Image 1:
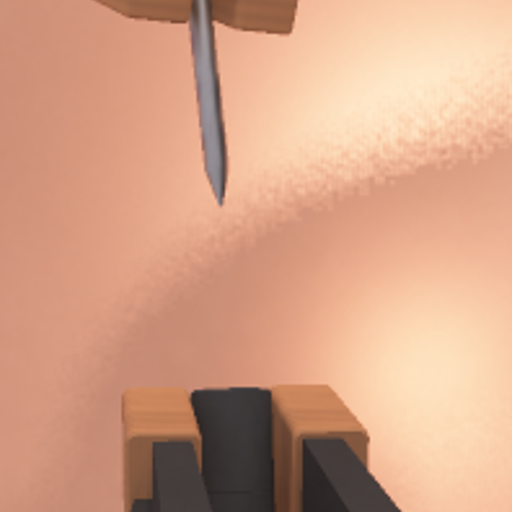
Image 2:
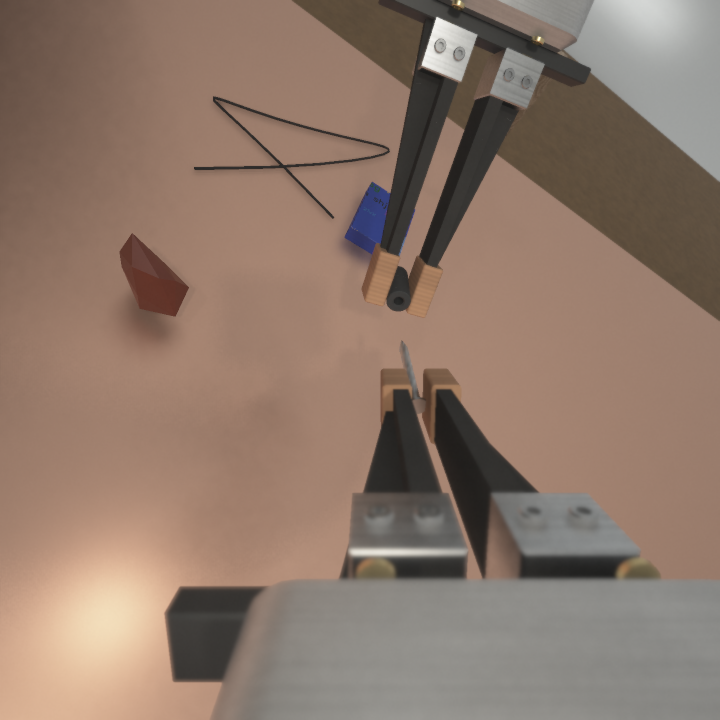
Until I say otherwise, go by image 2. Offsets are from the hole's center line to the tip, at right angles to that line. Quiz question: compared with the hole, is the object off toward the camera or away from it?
Away from it

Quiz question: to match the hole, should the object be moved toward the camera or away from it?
Toward it

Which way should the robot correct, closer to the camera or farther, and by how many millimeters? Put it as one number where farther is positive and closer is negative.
-2 mm

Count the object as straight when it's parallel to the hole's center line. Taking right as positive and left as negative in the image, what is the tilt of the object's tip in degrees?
-5°
